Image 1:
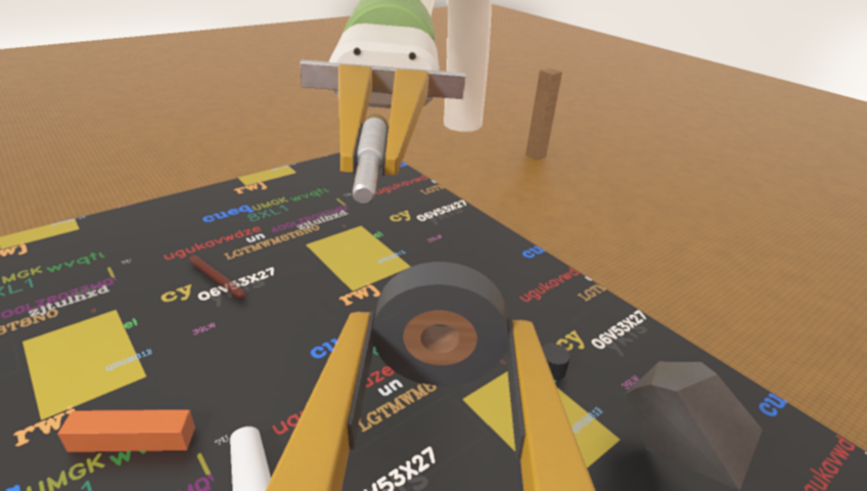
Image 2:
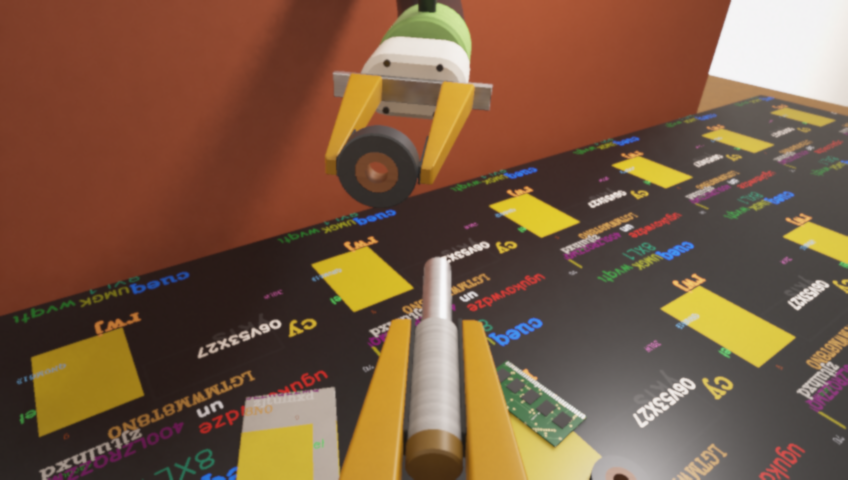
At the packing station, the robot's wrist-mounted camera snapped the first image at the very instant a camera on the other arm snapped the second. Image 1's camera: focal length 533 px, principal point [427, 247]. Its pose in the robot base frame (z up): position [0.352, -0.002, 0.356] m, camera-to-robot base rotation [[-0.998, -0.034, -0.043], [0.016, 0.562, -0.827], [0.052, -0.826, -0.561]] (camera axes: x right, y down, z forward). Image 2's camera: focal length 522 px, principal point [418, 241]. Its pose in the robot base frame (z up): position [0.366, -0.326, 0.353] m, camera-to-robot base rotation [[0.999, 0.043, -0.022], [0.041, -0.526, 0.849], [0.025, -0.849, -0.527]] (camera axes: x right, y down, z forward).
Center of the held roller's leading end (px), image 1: [441, 312]
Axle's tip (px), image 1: [363, 195]
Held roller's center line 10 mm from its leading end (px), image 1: [440, 337]
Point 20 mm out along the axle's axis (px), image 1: [358, 222]
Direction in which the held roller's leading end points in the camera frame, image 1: [0.05, -0.55, 0.84]
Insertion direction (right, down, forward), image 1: [-0.02, -0.56, 0.83]
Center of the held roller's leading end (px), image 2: [376, 173]
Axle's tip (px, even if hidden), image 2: [437, 266]
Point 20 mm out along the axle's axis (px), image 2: [438, 235]
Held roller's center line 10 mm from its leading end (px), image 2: [380, 163]
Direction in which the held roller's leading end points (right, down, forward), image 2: [-0.11, 0.53, -0.84]
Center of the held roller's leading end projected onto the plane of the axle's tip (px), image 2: [353, 260]
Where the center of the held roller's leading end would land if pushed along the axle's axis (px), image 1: [434, 195]

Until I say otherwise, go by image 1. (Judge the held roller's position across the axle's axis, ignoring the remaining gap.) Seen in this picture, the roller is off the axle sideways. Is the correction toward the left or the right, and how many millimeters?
Toward the left, 27.5 mm

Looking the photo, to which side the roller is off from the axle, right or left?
Right

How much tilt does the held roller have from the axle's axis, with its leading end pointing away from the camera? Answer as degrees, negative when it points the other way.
0

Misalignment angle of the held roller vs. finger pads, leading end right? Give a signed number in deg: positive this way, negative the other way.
0

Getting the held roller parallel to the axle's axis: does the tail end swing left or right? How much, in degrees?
Right, 4 degrees

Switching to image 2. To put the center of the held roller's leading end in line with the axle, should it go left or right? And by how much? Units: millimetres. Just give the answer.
Right, 27.5 mm

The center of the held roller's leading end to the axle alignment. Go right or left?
Right

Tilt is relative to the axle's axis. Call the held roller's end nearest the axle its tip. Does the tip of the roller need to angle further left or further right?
Further right

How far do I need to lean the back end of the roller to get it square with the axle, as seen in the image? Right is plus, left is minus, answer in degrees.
-4°
